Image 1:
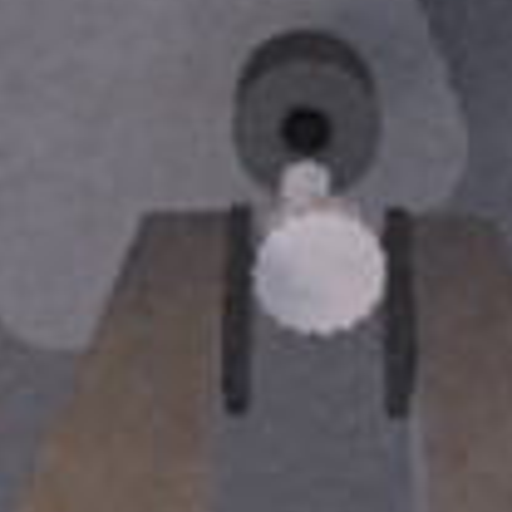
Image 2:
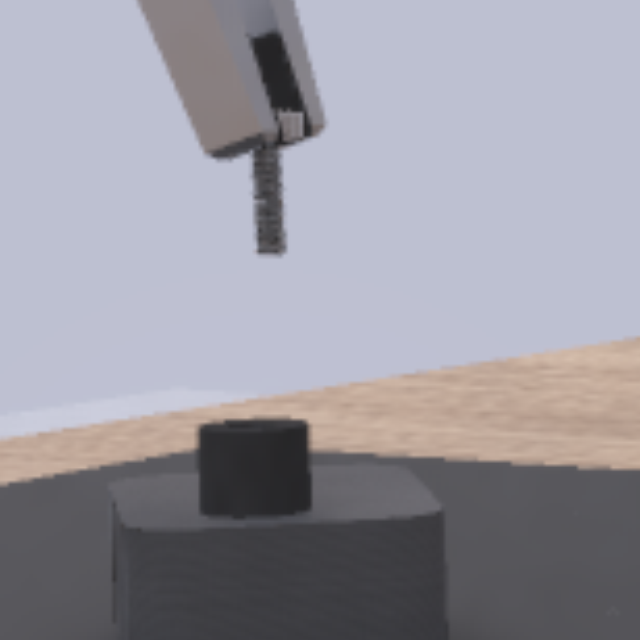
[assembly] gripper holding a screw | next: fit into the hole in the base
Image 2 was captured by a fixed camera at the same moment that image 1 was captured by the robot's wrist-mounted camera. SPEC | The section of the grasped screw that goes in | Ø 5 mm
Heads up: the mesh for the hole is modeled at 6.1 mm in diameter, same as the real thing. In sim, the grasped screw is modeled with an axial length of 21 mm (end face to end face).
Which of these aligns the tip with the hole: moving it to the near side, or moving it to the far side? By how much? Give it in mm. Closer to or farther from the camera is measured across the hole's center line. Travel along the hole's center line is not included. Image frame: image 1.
4 mm to the far side
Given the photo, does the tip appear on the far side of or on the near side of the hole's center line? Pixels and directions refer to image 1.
Near side
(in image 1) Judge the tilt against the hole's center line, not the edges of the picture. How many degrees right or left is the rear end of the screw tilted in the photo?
2.9° right.
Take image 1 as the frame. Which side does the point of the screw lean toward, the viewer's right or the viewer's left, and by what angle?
The viewer's left, 2.9°
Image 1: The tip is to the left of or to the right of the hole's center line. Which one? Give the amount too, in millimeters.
0 mm
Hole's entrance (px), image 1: x=306, y=132
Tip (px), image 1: x=304, y=184
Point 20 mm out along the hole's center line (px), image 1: x=308, y=198
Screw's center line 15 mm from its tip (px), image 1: x=315, y=245
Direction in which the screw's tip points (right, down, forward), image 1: [-0.07, -0.43, 0.90]
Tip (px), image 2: x=271, y=253
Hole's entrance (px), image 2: x=252, y=425
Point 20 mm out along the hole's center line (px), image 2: x=246, y=295
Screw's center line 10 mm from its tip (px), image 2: x=267, y=188
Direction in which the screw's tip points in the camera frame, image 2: [0.06, 0.97, 0.22]
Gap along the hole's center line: 26 mm
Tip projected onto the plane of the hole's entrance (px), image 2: x=279, y=424
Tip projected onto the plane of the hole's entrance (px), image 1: x=302, y=99
